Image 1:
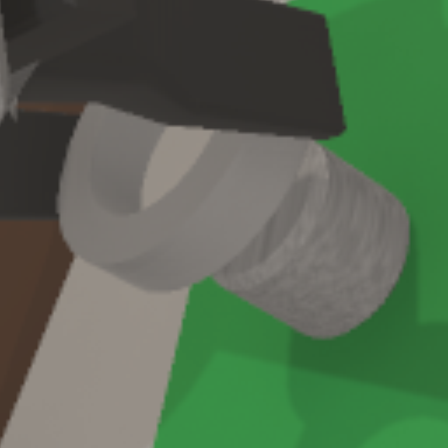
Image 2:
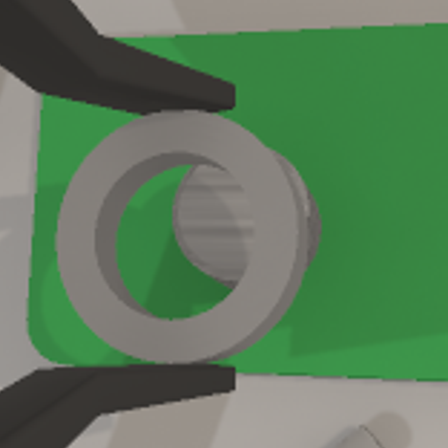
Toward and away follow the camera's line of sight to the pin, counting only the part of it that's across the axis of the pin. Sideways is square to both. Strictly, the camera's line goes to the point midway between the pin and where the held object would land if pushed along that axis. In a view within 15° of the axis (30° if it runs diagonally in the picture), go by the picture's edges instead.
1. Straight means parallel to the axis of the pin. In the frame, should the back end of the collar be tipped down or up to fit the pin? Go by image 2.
up

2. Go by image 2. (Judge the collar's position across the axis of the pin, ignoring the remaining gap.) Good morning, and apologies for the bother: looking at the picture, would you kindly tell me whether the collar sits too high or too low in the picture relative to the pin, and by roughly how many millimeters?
Too low, by 8.9 mm

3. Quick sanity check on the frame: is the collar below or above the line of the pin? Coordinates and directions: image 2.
Below

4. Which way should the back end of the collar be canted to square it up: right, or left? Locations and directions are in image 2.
It should be canted right.

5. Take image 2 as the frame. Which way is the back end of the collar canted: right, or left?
It's canted left.

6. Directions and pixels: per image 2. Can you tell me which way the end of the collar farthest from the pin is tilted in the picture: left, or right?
Left

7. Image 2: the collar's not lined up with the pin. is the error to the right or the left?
to the left

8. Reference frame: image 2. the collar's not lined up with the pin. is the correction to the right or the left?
to the right

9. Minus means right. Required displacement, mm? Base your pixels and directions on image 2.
-4.2 mm
